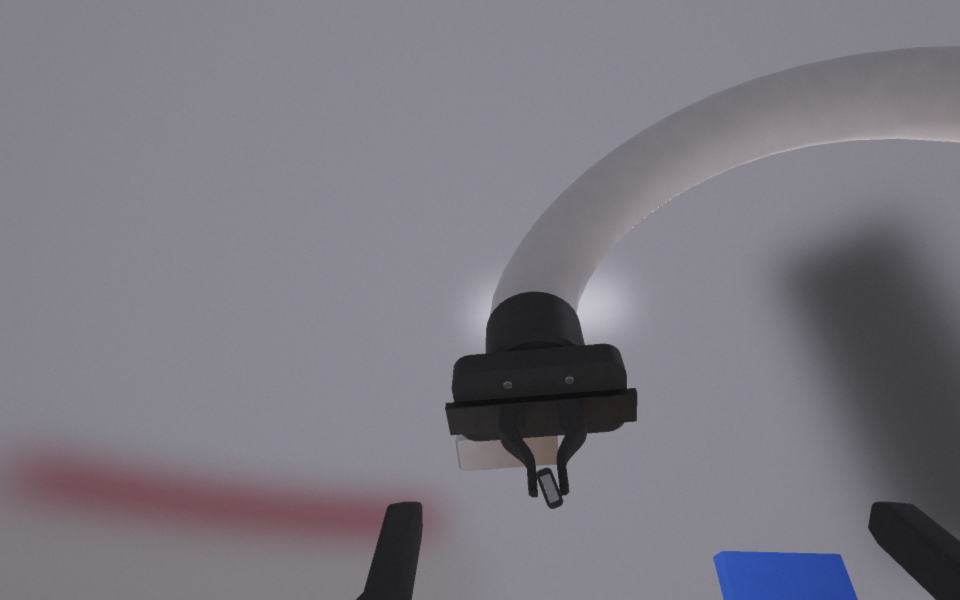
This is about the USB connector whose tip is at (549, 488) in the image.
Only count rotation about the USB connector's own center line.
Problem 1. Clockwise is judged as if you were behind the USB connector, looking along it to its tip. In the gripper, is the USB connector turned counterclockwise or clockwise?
clockwise

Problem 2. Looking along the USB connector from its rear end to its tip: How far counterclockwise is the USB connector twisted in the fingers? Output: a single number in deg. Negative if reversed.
-17
